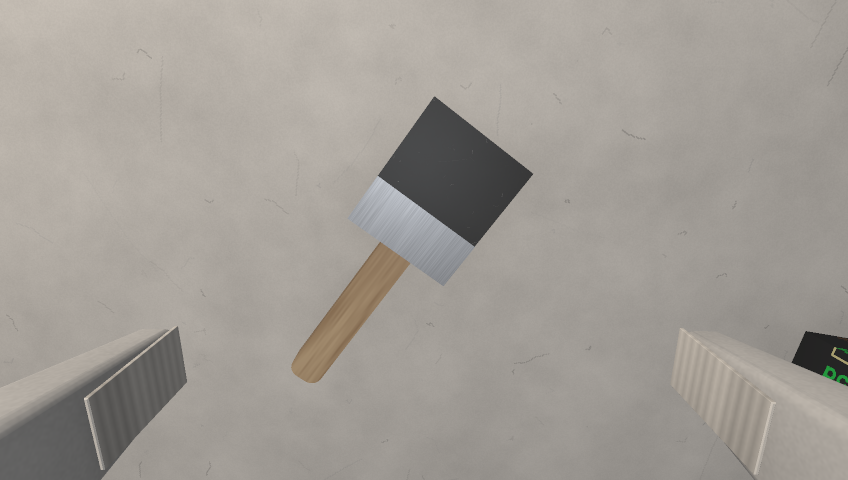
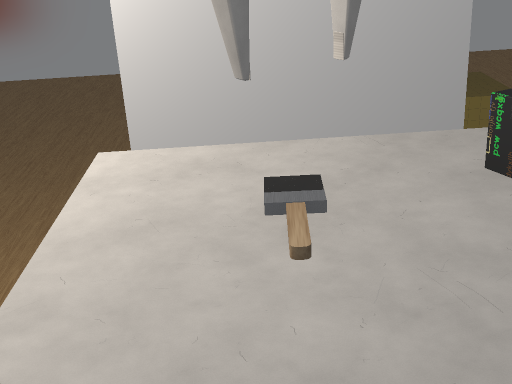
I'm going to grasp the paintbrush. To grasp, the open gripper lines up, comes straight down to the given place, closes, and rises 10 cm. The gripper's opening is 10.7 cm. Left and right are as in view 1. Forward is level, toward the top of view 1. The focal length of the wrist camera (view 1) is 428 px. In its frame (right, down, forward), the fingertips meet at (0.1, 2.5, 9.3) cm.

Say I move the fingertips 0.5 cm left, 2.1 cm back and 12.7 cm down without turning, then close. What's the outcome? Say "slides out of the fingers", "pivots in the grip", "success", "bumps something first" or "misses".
success

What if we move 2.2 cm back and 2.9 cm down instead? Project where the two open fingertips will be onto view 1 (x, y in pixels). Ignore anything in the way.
(248, 369) and (607, 370)

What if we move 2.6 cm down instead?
(235, 306) and (621, 307)
